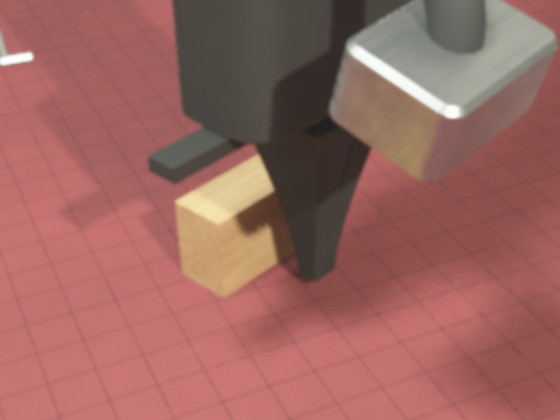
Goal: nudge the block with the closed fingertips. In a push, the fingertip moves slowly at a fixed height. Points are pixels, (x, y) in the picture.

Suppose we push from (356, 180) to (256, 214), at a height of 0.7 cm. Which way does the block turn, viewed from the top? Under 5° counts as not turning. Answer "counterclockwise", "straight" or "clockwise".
counterclockwise

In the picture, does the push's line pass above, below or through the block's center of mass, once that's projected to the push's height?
Above it

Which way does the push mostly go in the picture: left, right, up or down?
left
